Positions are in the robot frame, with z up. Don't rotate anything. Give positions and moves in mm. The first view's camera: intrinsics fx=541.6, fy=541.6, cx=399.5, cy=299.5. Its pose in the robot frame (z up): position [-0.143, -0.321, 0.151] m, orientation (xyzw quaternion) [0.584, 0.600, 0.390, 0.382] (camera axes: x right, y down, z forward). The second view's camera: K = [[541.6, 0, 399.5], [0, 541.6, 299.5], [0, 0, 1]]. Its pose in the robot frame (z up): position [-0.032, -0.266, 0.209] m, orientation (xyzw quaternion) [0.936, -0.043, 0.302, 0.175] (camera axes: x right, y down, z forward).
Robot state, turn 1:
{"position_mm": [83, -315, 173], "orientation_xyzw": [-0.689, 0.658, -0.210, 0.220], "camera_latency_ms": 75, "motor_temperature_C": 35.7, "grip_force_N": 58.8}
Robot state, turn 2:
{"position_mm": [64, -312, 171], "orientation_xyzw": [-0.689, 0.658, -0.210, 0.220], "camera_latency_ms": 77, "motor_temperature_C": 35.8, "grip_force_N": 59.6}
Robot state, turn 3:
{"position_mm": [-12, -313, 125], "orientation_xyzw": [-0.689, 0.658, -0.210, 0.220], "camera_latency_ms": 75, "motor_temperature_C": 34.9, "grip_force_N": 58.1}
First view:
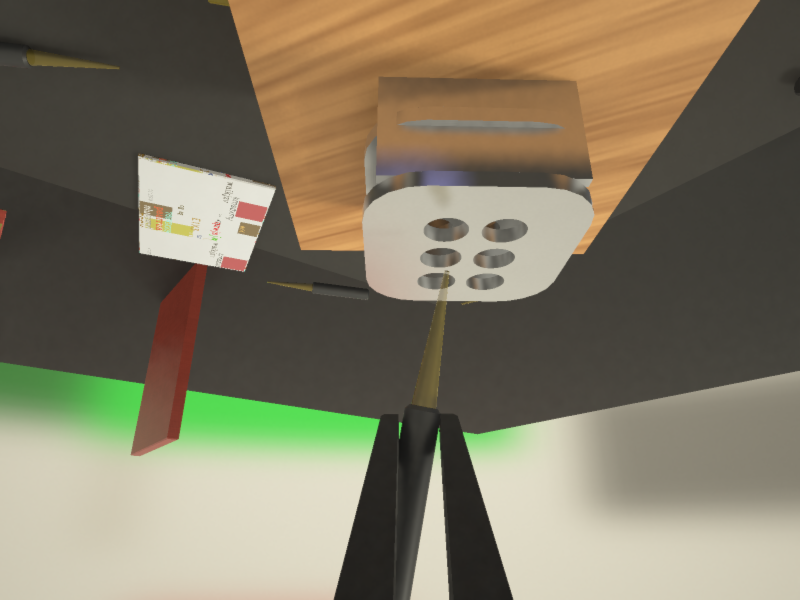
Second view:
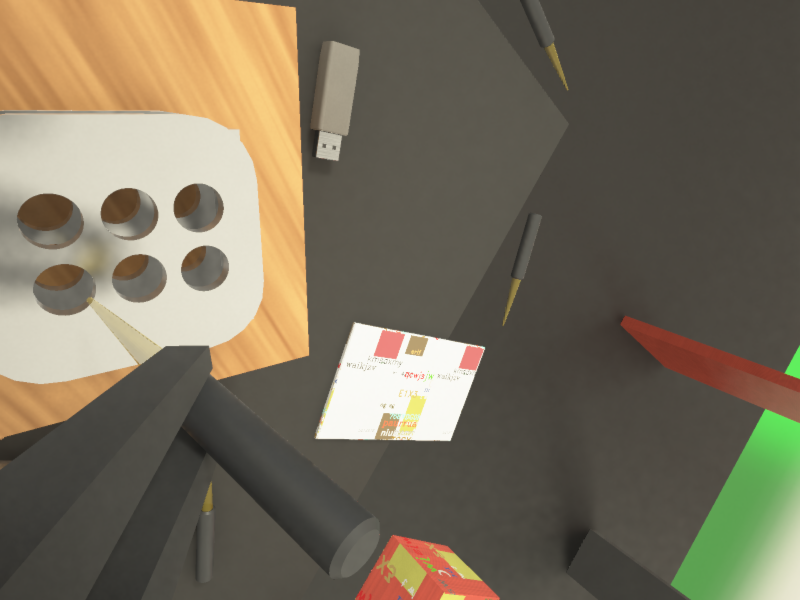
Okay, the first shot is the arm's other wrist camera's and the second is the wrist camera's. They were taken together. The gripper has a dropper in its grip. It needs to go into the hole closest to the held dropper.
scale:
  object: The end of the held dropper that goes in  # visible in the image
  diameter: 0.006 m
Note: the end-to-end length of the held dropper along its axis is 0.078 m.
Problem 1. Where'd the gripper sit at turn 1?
[83, -315, 173]
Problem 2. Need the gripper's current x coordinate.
-12
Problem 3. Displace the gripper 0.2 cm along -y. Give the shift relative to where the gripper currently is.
[0, -2, 0]
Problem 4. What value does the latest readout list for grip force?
58.1 N
